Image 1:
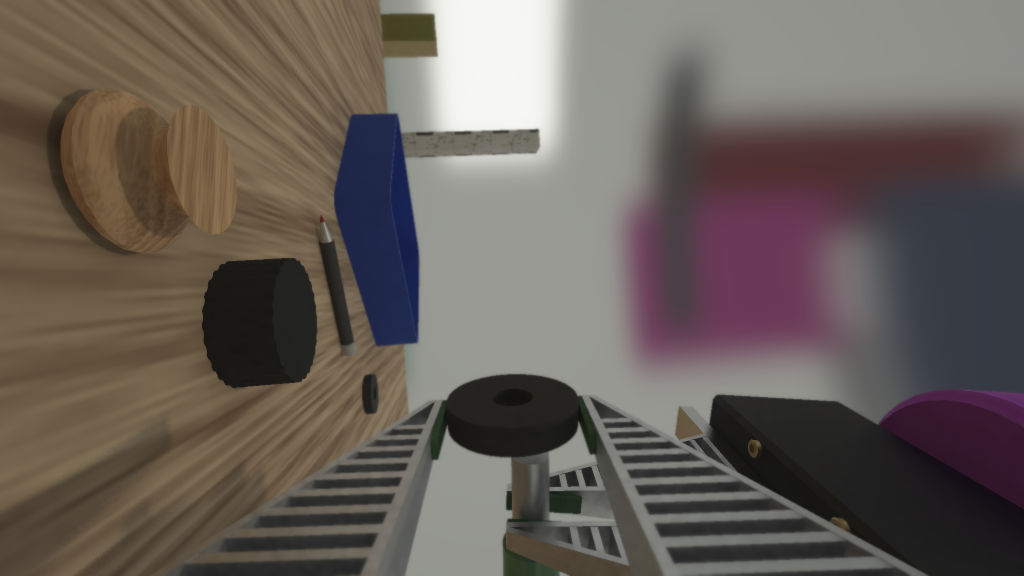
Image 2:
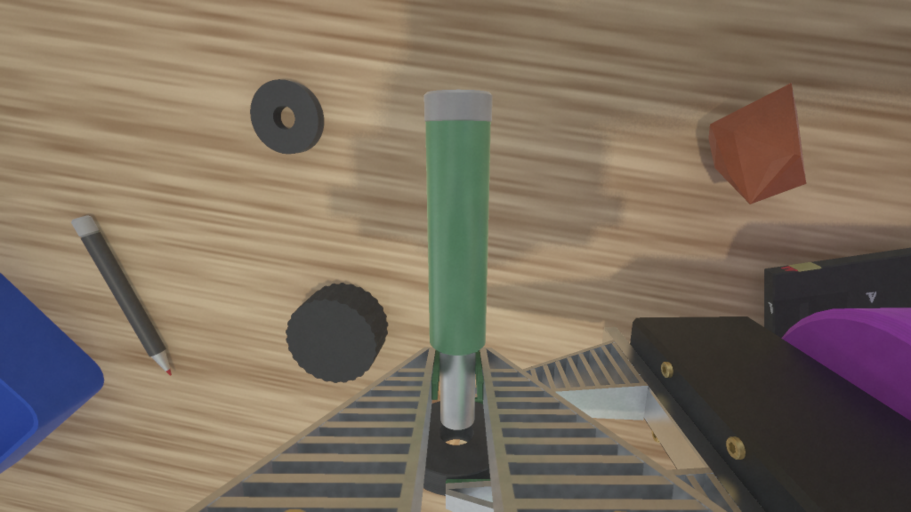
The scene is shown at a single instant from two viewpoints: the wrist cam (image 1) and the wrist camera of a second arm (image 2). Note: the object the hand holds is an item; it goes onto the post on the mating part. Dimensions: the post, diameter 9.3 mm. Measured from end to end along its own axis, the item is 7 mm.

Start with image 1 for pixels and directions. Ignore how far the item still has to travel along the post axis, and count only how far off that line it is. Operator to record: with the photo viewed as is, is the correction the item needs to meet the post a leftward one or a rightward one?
Rightward
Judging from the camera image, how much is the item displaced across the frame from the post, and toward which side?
4 mm toward the left
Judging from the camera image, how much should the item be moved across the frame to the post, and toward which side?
4 mm toward the right
